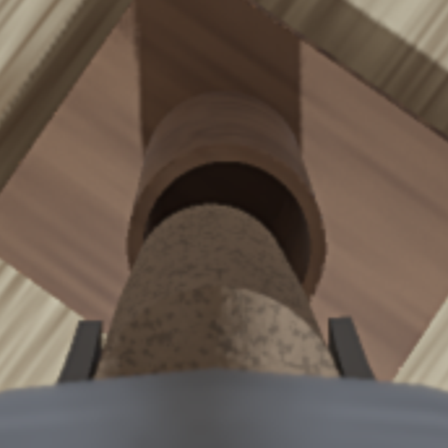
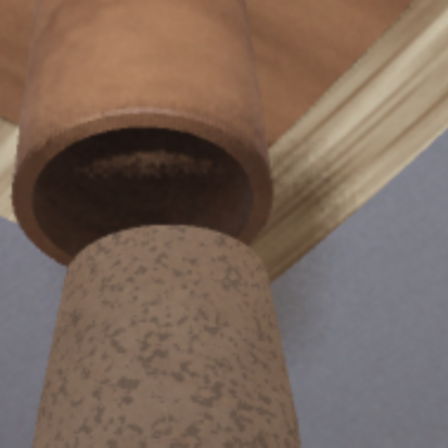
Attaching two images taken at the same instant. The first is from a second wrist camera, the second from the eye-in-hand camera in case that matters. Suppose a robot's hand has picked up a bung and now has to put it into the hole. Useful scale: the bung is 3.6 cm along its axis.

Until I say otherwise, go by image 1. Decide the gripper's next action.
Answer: Shift the bung 2.5 mm to the right. Then push it straight in.
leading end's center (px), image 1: x=210, y=285
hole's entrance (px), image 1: x=226, y=246
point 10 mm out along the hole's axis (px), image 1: x=227, y=273
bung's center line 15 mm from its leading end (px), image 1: x=212, y=332
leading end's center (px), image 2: x=166, y=287
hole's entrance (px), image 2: x=142, y=206
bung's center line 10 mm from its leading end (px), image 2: x=166, y=364
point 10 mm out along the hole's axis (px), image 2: x=143, y=271
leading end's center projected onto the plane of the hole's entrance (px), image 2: x=164, y=202
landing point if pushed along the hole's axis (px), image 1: x=210, y=250
